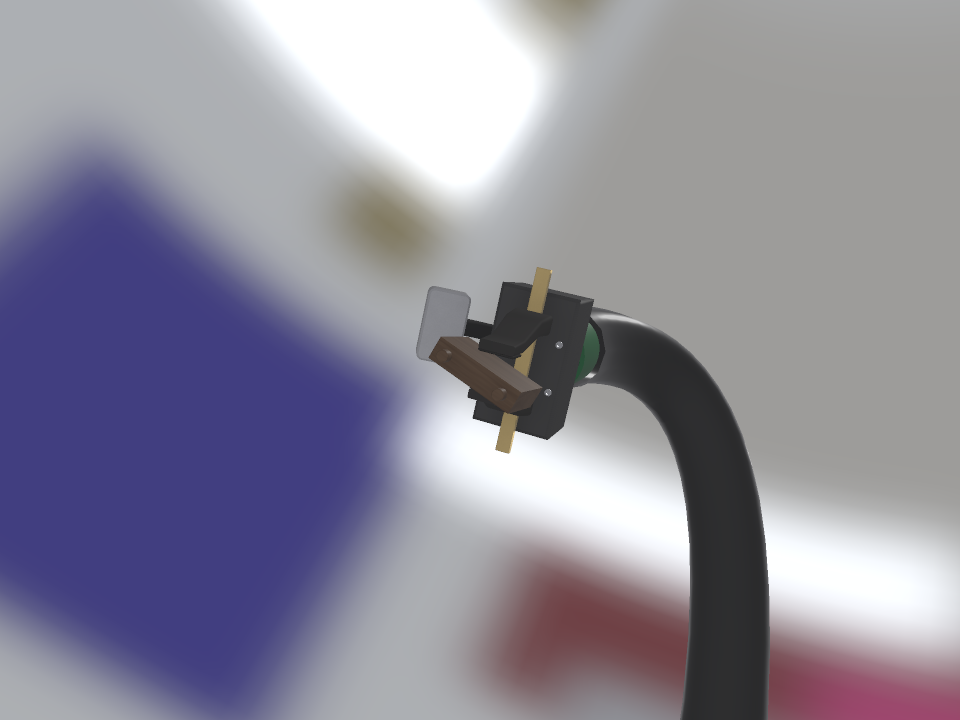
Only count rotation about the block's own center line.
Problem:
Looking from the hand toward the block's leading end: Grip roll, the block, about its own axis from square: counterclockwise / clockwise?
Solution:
Counterclockwise
